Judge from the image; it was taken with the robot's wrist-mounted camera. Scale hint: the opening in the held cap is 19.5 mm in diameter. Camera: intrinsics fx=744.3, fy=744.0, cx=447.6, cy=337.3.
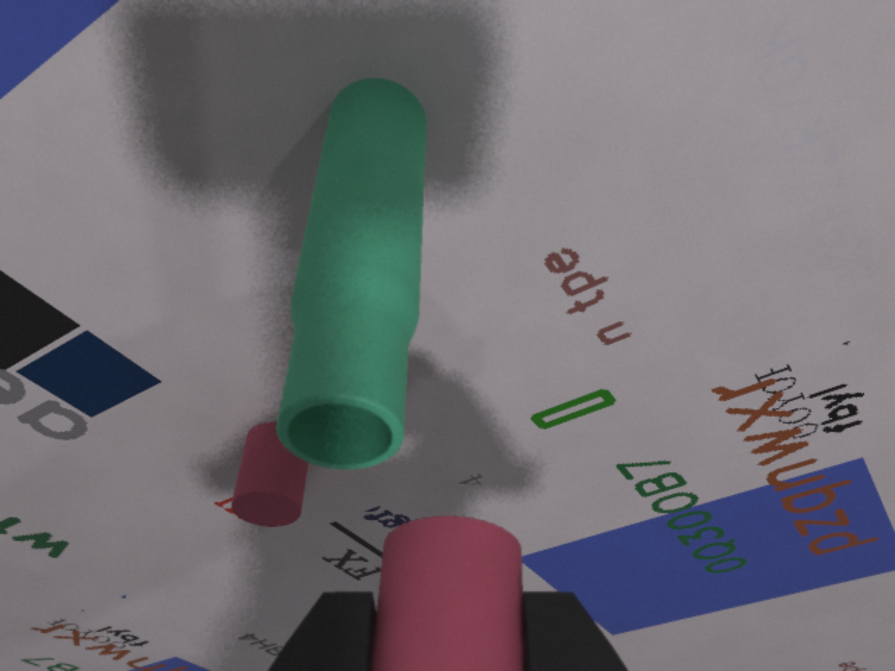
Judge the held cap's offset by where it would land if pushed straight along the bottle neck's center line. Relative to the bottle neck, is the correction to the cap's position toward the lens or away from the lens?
Toward the lens
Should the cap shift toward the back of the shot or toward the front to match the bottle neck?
Toward the front
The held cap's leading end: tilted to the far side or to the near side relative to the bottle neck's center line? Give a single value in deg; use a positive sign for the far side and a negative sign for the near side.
-2
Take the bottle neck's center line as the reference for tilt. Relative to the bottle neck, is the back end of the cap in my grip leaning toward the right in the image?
No
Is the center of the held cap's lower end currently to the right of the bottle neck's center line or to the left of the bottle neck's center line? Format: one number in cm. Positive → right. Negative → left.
1.8
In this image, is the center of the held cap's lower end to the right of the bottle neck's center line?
yes
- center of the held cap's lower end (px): (452, 548)
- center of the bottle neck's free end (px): (340, 435)
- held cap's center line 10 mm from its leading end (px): (450, 610)
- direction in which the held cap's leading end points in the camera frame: [0.04, -0.75, 0.66]
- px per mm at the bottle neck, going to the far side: 4.0
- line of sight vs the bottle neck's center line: 55°
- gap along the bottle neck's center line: 0.7 cm
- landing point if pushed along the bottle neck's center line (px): (452, 509)
